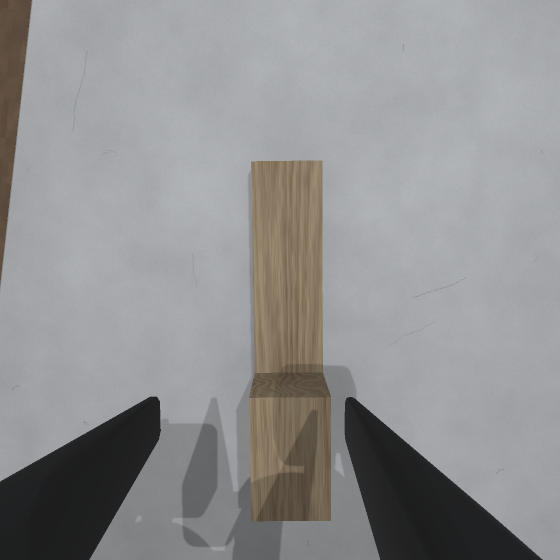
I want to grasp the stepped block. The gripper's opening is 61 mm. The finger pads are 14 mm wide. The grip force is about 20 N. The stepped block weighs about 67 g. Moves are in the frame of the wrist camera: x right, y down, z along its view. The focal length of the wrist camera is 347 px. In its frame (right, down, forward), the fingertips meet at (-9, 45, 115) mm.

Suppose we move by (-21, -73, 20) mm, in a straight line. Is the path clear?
Yes

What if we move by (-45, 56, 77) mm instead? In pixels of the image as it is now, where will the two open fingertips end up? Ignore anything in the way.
(126, 463) and (237, 464)

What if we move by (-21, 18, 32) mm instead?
(135, 430) and (279, 430)

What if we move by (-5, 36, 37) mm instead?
(178, 466) and (318, 467)

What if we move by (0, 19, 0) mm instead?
(160, 473) and (344, 475)

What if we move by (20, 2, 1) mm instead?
(219, 422) and (402, 423)

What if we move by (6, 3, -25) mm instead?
(150, 464) and (385, 465)

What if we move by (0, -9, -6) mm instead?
(152, 395) and (346, 395)
